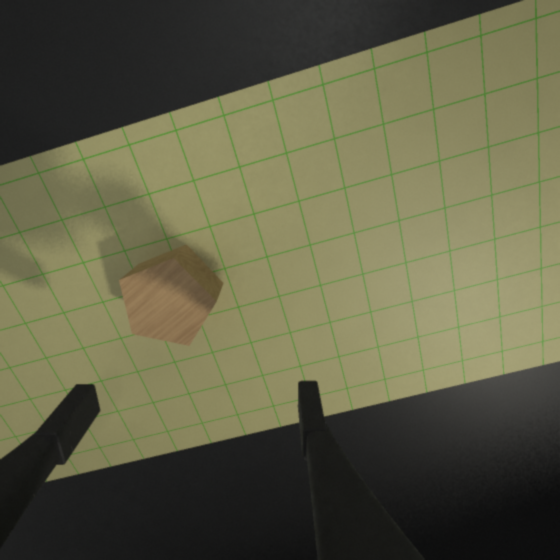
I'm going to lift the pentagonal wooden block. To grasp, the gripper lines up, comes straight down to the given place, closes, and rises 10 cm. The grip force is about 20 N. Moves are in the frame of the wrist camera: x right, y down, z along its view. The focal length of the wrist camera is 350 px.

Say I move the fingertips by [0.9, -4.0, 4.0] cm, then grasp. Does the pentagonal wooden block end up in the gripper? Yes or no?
No
